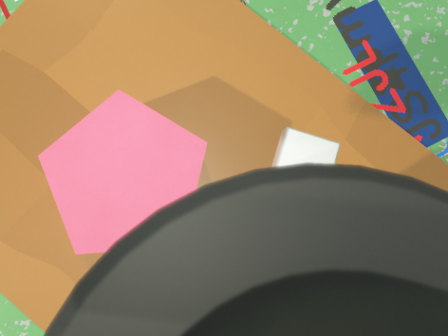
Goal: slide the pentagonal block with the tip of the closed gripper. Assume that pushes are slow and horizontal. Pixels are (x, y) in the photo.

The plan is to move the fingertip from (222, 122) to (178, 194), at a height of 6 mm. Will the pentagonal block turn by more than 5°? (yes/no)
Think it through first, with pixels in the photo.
In the photo, it goes mostly down.
The center of mass is at (129, 179).
The push's line passes right of the center of mass.
Pushing down, right of the center of mass, turns it clockwise.
Answer: yes
